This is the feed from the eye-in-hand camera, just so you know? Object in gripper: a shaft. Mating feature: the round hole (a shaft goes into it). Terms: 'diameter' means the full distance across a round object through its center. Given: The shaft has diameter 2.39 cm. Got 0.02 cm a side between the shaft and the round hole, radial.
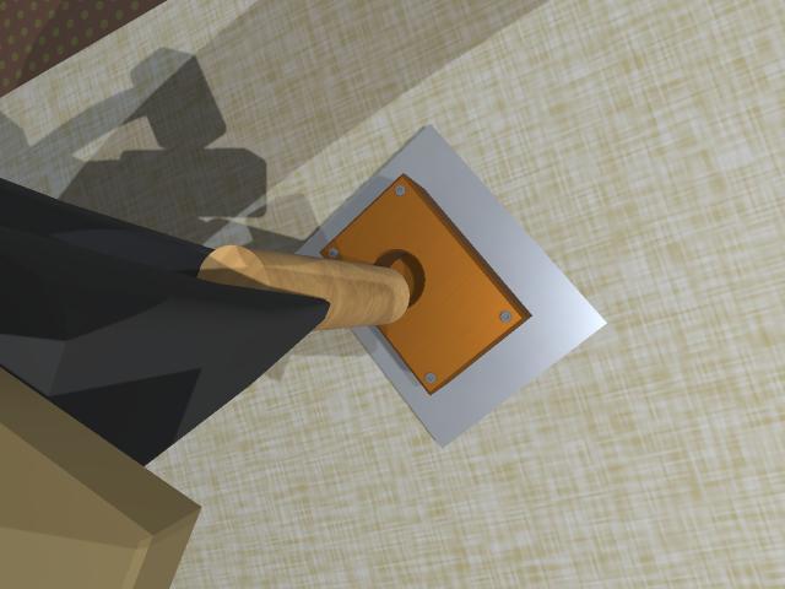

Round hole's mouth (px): (395, 280)
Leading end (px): (382, 295)
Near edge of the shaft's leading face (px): (409, 297)
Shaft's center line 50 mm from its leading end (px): (321, 294)
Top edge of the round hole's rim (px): (396, 250)
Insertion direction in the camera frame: [0.31, 0.01, 0.95]
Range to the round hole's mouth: 22.5 cm
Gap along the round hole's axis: 2 mm
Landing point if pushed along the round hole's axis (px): (384, 295)
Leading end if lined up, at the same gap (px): (393, 279)
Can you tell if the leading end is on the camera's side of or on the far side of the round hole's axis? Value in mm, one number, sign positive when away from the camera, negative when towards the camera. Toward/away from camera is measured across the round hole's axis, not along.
4
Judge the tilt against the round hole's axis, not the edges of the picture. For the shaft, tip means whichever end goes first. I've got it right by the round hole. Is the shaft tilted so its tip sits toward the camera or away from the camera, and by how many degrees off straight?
Tip toward the camera, 5°
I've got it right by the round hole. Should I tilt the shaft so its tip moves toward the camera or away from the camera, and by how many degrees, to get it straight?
Tip away from the camera, 5°
